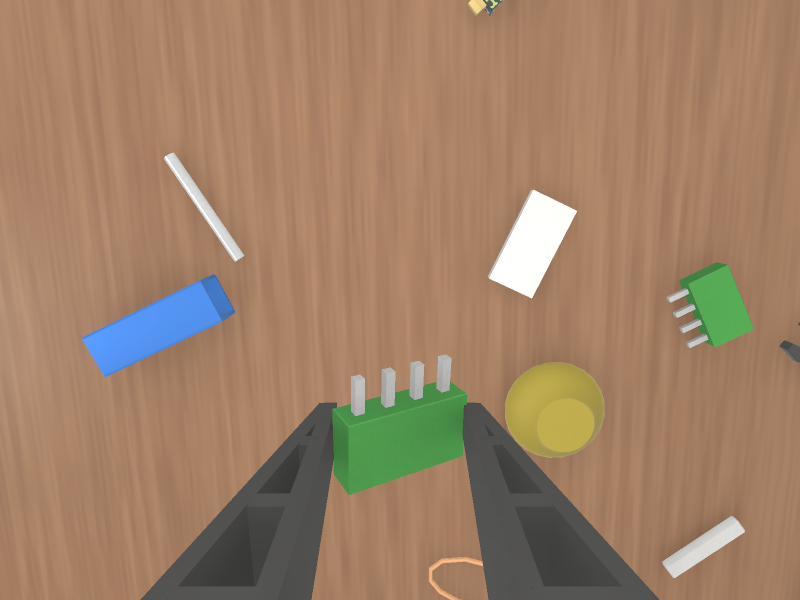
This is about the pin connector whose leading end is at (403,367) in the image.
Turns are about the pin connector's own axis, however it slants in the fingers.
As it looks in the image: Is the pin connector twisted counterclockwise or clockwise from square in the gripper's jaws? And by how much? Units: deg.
30 degrees counterclockwise
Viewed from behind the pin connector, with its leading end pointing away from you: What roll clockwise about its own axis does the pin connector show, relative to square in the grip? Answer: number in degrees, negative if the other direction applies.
30
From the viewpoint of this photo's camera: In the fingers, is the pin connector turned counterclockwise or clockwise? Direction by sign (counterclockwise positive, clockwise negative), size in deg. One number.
30
